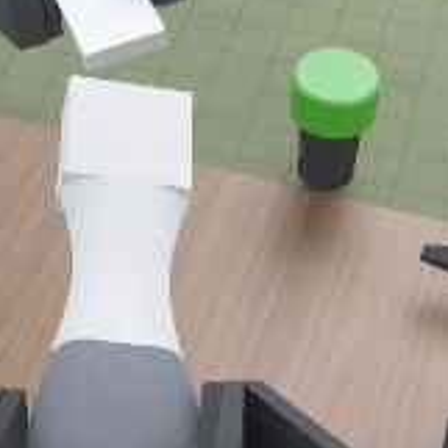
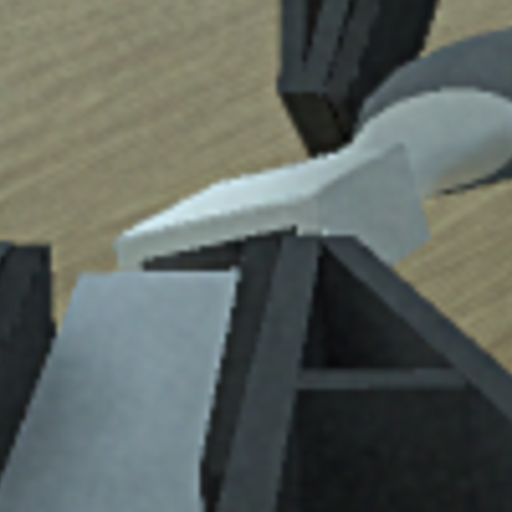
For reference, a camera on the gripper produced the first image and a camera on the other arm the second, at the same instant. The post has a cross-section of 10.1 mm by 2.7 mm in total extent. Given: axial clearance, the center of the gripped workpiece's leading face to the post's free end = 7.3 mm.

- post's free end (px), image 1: [126, 50]
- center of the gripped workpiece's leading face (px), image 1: [127, 102]
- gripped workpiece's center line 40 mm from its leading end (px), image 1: [116, 392]
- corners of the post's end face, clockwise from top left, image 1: [84, 54], [165, 29], [167, 46], [88, 71]
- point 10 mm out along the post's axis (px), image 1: [155, 103]
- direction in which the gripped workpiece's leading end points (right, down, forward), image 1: [-0.03, -0.81, 0.58]
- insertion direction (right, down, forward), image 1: [-0.38, -0.72, 0.58]
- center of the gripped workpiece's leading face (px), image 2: [224, 270]
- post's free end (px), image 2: [169, 293]
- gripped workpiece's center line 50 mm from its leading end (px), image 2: [500, 103]
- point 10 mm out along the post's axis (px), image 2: [183, 242]
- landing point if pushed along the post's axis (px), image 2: [215, 309]
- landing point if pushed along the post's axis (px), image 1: [106, 63]

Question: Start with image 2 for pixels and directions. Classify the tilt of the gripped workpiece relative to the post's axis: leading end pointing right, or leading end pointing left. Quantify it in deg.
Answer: left, 21°

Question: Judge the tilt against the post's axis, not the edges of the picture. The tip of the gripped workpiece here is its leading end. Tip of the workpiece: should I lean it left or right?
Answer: Right.

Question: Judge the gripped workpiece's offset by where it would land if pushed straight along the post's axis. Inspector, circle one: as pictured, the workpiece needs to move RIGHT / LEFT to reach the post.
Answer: Left

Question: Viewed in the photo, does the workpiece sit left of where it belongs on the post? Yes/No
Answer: No

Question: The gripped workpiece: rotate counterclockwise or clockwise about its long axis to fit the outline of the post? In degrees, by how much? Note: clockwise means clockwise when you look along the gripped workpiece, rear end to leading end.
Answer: counterclockwise, 16°

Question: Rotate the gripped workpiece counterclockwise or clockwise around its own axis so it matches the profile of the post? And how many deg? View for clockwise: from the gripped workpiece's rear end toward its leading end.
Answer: counterclockwise, 16°

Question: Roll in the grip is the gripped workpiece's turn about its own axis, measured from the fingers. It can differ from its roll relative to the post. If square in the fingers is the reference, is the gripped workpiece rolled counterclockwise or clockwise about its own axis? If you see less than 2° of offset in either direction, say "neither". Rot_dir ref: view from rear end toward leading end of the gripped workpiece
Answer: clockwise

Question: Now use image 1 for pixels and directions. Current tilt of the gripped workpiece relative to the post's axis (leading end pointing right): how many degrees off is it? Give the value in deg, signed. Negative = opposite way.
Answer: +21

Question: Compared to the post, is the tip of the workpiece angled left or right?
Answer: Right.
